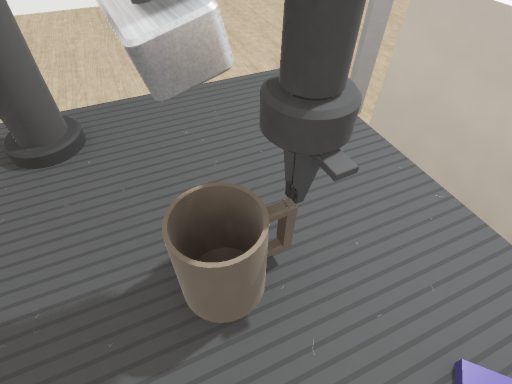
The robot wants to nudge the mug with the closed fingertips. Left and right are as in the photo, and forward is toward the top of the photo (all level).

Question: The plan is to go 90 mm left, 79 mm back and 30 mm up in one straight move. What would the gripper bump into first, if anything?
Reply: The mug
